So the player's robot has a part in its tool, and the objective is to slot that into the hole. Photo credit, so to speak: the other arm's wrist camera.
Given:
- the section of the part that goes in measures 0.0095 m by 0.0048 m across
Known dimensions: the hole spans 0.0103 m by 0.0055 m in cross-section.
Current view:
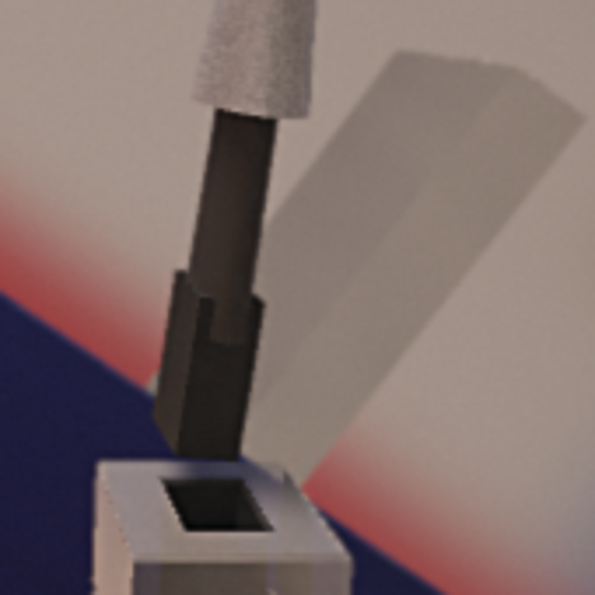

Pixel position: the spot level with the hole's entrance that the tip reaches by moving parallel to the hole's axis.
[192, 467]
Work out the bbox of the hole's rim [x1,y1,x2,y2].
[164, 479, 269, 530]
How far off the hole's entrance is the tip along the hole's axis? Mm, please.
2.2 mm
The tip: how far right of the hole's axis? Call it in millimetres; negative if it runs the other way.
-1.8
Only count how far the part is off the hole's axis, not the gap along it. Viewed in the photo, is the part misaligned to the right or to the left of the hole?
Left
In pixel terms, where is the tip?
[193, 440]
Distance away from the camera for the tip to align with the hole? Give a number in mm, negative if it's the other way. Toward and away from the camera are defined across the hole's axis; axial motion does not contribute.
-7.8
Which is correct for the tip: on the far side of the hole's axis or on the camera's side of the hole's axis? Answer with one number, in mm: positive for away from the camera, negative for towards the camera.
7.8
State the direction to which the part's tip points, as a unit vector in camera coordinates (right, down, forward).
[-0.10, 0.96, 0.26]
